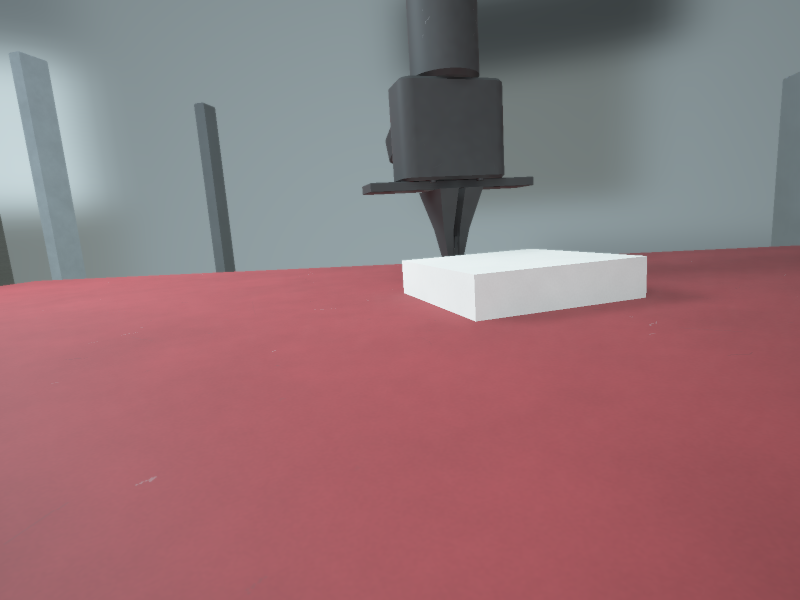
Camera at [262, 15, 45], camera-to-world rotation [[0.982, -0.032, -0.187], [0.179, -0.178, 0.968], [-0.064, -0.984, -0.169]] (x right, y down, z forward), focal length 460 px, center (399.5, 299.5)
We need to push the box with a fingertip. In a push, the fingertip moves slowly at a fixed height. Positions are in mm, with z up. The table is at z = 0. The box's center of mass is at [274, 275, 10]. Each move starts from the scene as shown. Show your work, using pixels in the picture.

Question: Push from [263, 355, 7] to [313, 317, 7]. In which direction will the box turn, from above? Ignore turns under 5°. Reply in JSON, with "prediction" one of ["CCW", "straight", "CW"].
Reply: Center of mass: [509, 276]
Path: [488, 267] to [569, 271]
Looking along the push, its line passes 56 mm left of the center of mass.
Pushing on the left turns it clockwise.
Answer: {"prediction": "CW"}

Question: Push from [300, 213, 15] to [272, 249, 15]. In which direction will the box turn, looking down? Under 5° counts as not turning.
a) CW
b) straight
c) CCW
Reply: Center of mass: [509, 276]
Path: [582, 282] to [508, 274]
Looking along the push, its line passes 17 mm left of the center of mass.
Pushing on the left turns it clockwise.
Answer: a

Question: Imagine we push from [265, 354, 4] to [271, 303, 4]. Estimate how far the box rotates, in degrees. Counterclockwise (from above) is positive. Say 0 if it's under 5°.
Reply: Center of mass: [509, 276]
Path: [492, 271] to [502, 280]
The line of the push goes through the center of mass.
That leaves almost no lever to turn it.
Answer: 0

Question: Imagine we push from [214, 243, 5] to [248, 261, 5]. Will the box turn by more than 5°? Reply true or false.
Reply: Center of mass: [509, 276]
Path: [393, 299] to [460, 291]
The line of the push goes through the center of mass.
That leaves almost no lever to turn it.
Answer: false

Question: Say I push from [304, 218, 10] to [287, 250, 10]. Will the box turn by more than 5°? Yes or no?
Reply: Center of mass: [509, 276]
Path: [590, 292] to [539, 283]
The line of the push goes through the center of mass.
That leaves almost no lever to turn it.
Answer: No
